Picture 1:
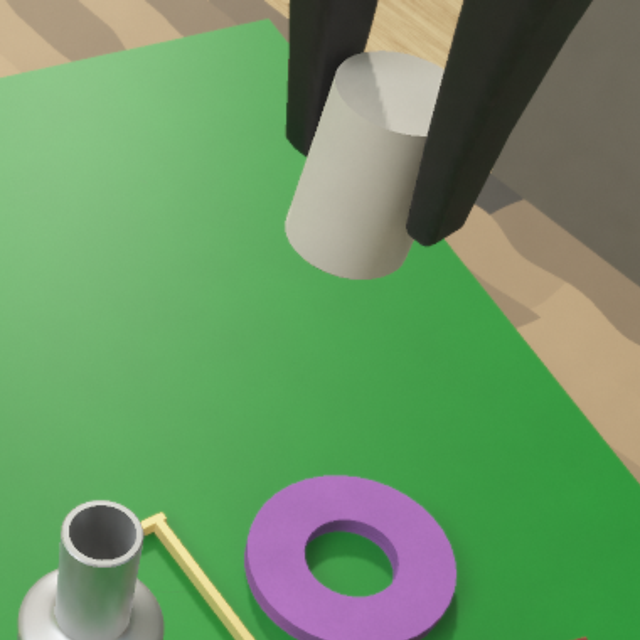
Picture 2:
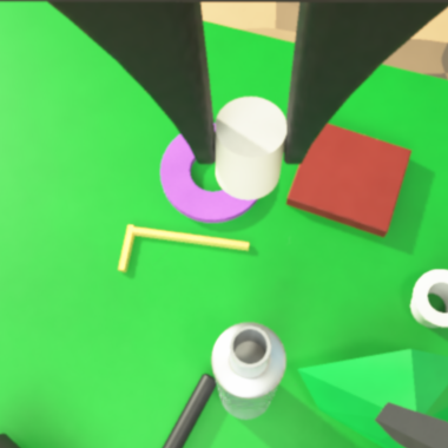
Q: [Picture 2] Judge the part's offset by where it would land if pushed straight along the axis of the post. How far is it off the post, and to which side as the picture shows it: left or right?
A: 2.5 mm to the left

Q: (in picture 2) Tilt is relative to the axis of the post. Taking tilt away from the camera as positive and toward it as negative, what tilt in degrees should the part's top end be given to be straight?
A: -5°

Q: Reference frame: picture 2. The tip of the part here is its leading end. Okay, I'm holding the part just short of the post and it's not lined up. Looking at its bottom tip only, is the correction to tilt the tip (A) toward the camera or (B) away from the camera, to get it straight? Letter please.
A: B

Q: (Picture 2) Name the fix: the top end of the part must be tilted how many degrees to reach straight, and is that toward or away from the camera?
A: 5 degrees toward the camera

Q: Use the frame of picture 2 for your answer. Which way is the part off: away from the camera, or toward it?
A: away

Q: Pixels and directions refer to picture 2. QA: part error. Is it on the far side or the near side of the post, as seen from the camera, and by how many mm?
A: Far side, 35.6 mm
